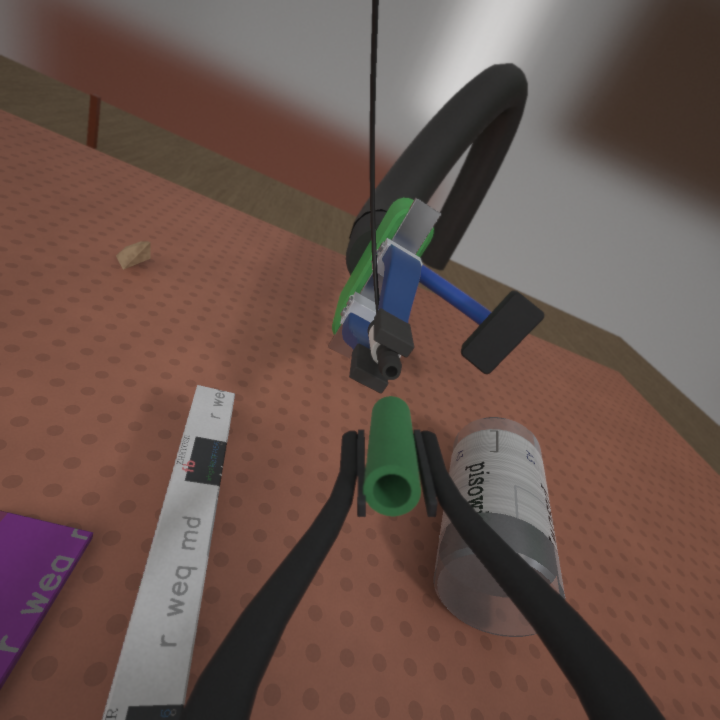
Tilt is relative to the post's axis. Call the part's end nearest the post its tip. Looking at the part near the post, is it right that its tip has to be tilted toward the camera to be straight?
Yes
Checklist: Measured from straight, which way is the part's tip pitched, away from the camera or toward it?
The tip is pitched 8° away from the camera.
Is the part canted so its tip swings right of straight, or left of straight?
Right
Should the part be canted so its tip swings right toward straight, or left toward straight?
Left
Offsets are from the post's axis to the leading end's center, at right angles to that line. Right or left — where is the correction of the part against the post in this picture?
Right
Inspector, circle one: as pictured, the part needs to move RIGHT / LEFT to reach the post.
Right
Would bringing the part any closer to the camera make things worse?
No
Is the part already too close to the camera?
No
